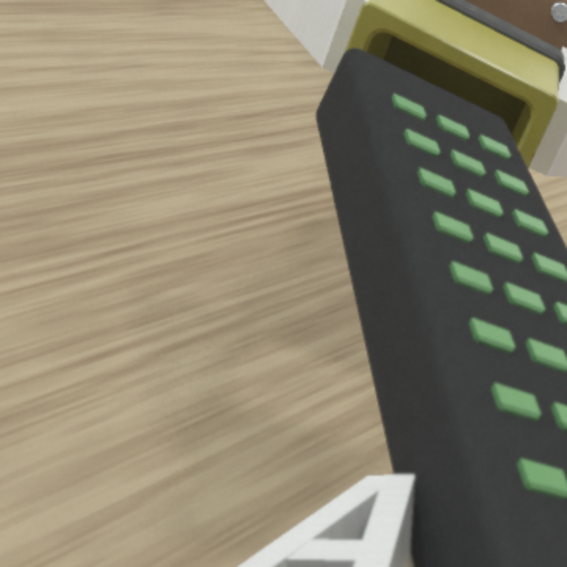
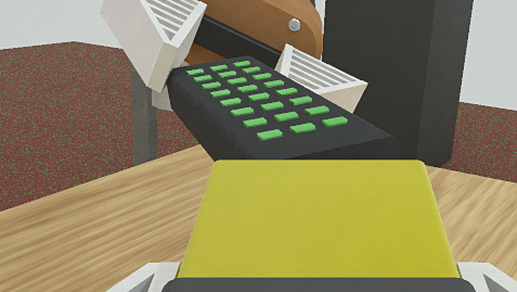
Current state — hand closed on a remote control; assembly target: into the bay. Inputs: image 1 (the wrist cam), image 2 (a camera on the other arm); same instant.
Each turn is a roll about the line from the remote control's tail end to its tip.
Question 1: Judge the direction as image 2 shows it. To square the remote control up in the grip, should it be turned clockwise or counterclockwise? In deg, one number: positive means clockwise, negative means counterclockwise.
32.9
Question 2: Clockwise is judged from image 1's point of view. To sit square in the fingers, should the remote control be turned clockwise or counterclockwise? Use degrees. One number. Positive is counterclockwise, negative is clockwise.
32.9
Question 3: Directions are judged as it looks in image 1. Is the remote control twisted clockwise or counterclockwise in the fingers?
clockwise
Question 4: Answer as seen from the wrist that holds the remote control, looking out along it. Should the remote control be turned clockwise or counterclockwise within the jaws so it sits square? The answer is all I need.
counterclockwise
